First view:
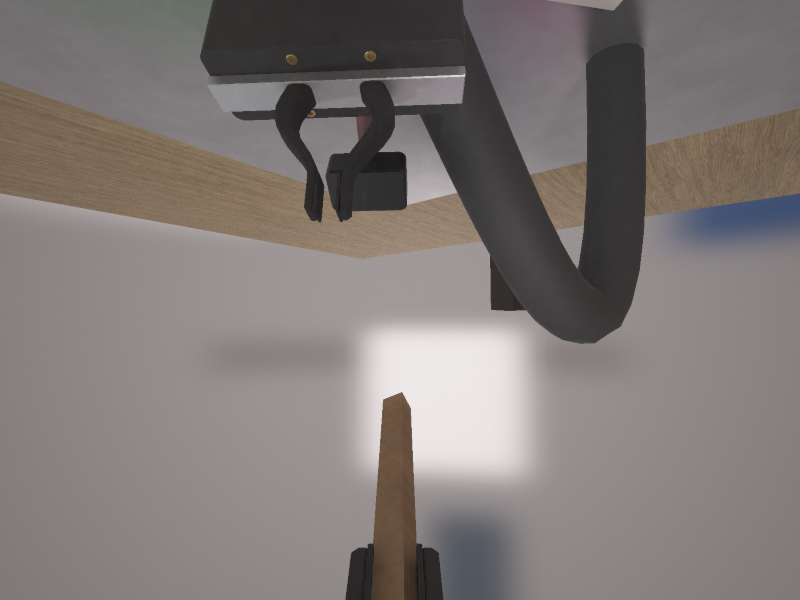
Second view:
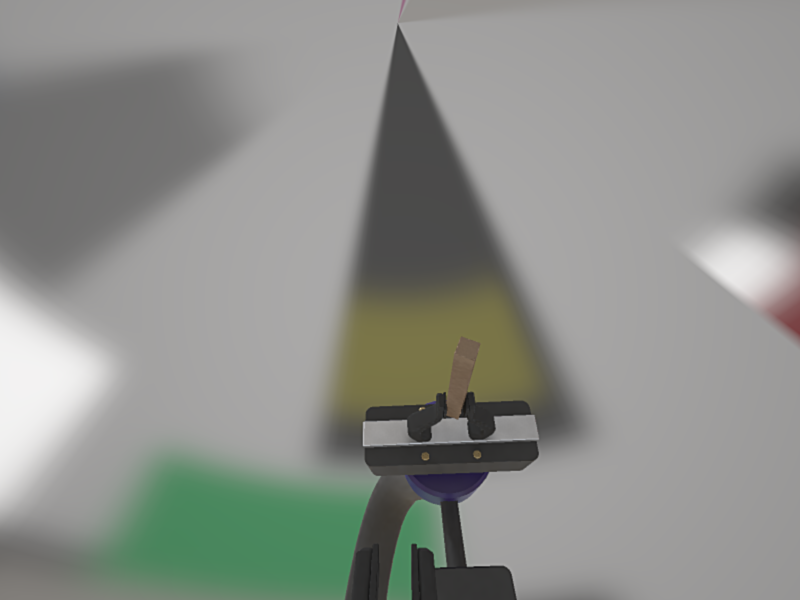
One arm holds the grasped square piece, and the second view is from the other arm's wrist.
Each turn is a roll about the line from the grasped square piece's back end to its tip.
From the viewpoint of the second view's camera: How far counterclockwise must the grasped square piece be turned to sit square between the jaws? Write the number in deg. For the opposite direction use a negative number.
24.8
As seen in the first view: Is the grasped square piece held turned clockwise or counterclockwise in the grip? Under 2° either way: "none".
Counterclockwise
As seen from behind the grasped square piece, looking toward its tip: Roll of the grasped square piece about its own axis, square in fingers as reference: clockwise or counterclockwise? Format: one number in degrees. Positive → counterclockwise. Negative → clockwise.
24.8
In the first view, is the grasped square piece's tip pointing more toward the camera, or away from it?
Away
